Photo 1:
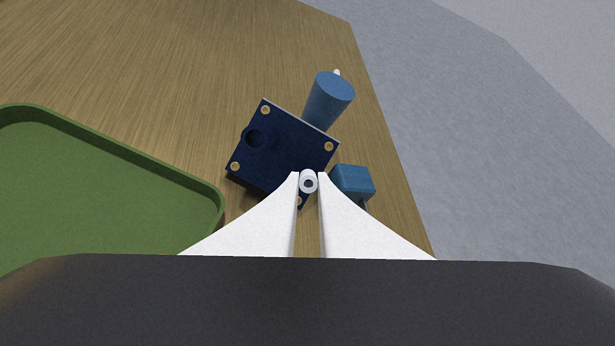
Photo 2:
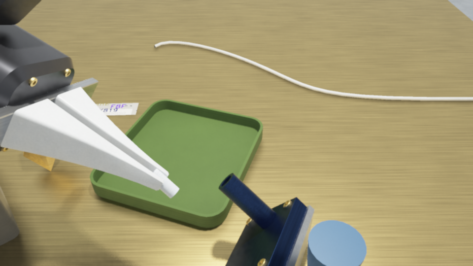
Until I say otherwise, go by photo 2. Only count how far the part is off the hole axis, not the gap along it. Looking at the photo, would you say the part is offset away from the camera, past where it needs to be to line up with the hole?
No
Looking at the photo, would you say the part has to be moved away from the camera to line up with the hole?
Yes
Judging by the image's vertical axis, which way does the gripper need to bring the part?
Up
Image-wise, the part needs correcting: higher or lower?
Higher
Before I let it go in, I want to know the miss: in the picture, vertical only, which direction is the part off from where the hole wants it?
Down
